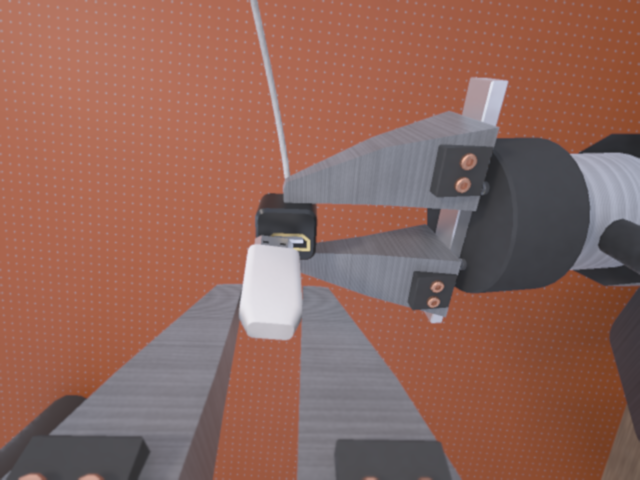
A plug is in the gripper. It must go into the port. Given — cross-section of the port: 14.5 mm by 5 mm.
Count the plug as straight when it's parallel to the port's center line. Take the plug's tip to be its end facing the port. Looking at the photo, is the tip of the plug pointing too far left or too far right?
It's pointing too far left.
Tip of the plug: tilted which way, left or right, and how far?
4° to the left
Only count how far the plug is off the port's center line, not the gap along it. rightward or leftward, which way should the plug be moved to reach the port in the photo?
rightward
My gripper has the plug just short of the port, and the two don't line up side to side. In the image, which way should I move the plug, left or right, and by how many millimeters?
Right, 5 mm
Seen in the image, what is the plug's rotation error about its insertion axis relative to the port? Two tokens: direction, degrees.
clockwise 9
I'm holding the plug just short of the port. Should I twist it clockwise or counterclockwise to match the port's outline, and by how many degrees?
Counterclockwise, 9 degrees.
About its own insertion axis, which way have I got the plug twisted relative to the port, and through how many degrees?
Clockwise, through 9 degrees.
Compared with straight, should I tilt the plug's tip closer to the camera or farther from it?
Farther from the camera.
